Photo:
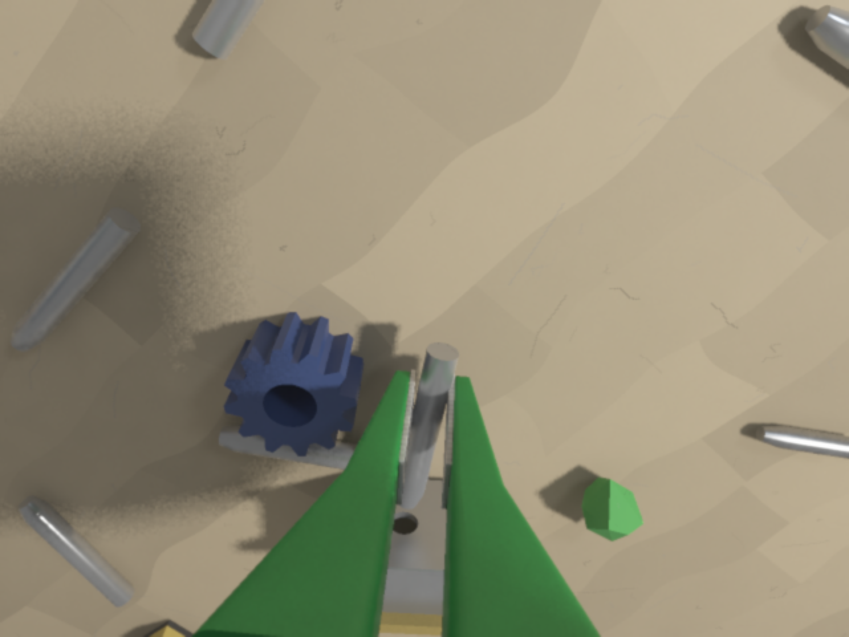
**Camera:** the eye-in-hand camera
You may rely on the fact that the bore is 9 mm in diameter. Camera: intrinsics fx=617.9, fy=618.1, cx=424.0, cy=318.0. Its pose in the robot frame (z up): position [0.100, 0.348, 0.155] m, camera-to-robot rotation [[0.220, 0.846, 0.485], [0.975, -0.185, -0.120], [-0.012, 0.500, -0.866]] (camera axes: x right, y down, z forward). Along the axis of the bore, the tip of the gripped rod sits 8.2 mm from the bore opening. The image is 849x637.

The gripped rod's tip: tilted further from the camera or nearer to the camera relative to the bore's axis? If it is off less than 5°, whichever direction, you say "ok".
ok

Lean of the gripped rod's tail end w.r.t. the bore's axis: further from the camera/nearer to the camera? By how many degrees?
1° further

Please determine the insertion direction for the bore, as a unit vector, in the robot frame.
[0.96, -0.28, 0.00]

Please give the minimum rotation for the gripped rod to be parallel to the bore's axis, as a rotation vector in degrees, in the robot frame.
[0, 1, 7]

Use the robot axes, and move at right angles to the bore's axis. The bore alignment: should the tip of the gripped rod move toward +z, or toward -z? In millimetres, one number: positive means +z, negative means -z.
0.9

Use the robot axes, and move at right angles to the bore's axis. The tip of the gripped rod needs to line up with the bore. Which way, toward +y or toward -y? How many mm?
0.5 mm -y

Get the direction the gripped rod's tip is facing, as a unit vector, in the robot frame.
[0.92, -0.40, 0.01]

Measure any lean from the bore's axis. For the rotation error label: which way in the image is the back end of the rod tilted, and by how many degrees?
Right, 7°

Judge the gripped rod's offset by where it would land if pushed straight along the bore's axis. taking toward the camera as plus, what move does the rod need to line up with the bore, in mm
+0.9 mm

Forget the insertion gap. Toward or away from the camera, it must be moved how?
Toward the camera

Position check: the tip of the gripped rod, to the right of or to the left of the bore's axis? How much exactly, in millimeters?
0.5 mm right

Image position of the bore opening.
[403, 523]

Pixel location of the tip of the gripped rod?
[407, 501]

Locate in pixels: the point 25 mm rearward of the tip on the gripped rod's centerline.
[422, 438]

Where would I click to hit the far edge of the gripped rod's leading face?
[407, 494]

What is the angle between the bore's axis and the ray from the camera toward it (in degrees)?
42

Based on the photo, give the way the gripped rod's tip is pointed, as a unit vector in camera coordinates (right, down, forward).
[-0.18, 0.86, 0.48]

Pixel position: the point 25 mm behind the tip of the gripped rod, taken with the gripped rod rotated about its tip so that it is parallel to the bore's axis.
[411, 438]

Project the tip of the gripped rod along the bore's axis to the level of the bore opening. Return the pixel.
[405, 520]
